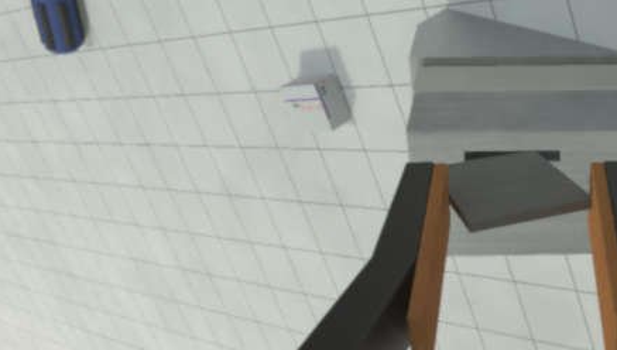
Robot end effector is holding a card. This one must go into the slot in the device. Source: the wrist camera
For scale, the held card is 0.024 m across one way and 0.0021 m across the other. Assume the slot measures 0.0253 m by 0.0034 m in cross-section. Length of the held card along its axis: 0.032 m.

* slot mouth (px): (513, 156)
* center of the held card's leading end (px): (483, 162)
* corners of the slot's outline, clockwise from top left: (464, 151), (561, 150), (561, 161), (464, 162)
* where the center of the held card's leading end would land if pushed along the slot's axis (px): (485, 105)
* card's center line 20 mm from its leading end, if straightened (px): (480, 222)

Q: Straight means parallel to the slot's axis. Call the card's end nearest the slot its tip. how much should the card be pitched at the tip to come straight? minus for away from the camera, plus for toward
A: +17°

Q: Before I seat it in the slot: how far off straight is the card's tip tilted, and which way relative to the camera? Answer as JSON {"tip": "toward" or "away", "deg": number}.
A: {"tip": "away", "deg": 17}

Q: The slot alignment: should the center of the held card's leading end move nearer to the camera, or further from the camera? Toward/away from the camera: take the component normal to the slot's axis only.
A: further

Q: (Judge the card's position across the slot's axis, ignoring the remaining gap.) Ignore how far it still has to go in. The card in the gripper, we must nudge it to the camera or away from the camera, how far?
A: Away from the camera, 15.6 mm.

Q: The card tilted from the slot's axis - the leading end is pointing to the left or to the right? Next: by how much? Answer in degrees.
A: 18 degrees left

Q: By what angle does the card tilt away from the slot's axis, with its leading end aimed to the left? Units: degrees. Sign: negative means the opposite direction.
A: 18
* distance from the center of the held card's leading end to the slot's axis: 17.1 mm
